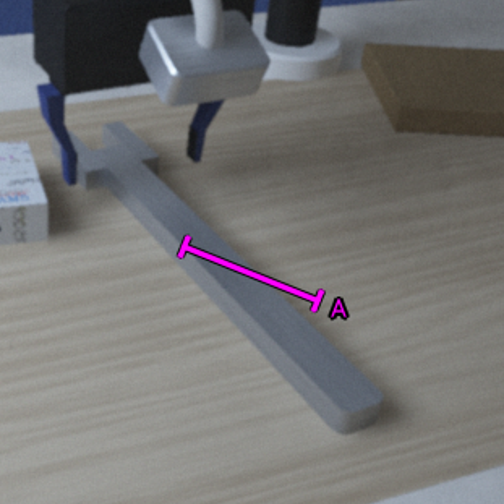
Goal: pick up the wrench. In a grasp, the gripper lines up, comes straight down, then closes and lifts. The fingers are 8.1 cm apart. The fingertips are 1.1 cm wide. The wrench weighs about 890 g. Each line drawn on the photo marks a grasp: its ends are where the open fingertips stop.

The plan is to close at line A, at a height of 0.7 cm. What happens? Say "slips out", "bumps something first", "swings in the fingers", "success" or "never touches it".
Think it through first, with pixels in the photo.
Open fingertips: [184, 246] and [317, 300]
Way in: a finger hits the wrench at [189, 232].
Answer: bumps something first
